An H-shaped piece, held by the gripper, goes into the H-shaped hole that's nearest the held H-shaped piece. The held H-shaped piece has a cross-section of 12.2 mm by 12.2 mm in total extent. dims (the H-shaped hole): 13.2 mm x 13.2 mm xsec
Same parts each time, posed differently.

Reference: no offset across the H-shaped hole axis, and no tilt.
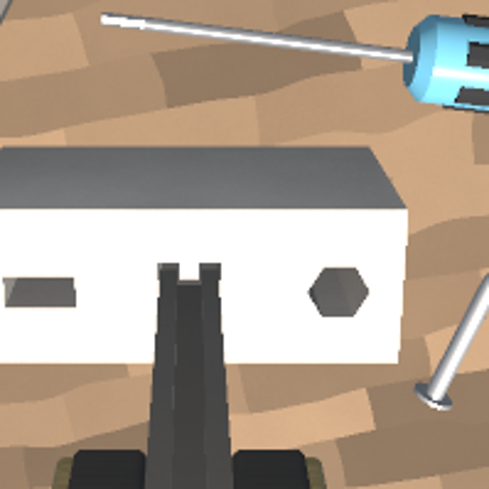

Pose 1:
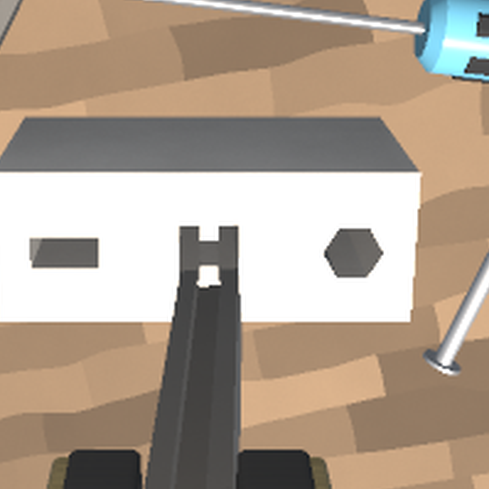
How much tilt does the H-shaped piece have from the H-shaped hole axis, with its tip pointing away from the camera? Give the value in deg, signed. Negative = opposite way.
0.2
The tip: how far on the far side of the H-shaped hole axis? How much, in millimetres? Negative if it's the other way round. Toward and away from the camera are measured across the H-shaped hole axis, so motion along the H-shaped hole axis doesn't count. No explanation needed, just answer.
5.0
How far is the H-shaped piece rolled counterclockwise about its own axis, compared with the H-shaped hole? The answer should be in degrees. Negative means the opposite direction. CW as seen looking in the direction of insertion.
4.4
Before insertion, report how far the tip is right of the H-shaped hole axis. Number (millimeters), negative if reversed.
0.0
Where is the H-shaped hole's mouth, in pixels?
[208, 253]
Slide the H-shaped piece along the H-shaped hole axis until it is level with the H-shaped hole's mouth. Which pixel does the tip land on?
[210, 274]
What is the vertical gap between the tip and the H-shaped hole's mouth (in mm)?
11.5 mm
